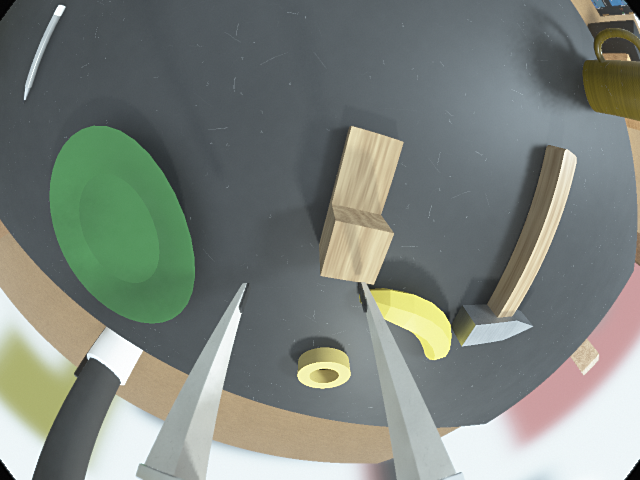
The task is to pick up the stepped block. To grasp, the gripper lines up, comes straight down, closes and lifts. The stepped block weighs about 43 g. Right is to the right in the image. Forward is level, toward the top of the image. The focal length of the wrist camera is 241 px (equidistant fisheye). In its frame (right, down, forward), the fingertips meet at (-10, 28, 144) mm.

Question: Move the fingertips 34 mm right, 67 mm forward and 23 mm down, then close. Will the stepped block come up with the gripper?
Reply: No

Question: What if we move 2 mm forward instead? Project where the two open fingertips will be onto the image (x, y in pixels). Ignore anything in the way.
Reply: (249, 282) and (358, 281)

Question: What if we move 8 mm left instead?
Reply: (238, 285) and (345, 285)

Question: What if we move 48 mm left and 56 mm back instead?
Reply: (206, 338) and (287, 344)

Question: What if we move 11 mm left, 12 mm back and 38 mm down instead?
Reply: (249, 268) and (334, 267)

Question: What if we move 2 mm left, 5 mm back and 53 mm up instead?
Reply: (227, 359) and (369, 361)

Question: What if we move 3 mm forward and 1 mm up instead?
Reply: (249, 282) and (358, 281)

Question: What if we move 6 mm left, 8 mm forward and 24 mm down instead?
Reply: (247, 255) and (344, 254)
